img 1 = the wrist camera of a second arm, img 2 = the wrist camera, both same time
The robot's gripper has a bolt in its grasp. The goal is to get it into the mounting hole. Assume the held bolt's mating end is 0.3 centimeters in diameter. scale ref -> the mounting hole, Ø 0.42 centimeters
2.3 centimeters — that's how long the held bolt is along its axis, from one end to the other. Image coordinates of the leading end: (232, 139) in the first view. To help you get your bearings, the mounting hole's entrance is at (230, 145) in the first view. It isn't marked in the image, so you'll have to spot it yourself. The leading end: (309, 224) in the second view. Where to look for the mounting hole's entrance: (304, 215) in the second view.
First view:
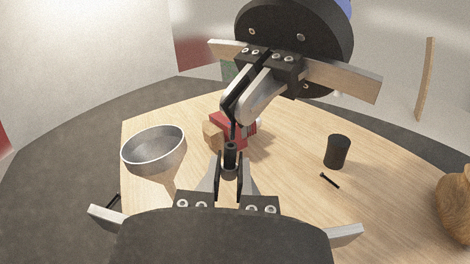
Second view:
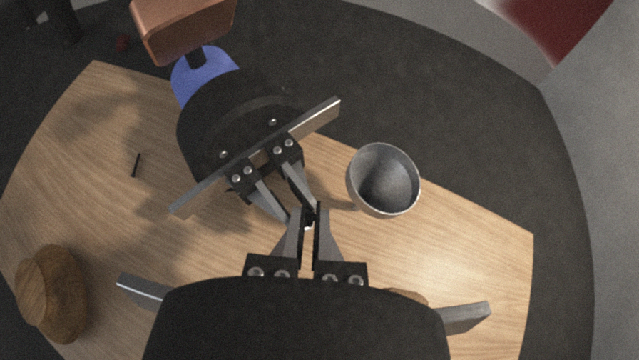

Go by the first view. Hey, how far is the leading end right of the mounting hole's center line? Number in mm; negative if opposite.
0.7
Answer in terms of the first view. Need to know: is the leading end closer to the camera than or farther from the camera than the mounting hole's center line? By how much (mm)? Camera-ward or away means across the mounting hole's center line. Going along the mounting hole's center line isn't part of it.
5.3 mm farther
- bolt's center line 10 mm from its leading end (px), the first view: (233, 124)
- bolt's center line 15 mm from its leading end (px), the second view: (310, 219)
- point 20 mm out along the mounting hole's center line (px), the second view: (304, 207)
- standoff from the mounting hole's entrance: 0.6 mm
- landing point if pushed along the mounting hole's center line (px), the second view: (309, 224)
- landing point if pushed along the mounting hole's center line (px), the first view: (232, 140)
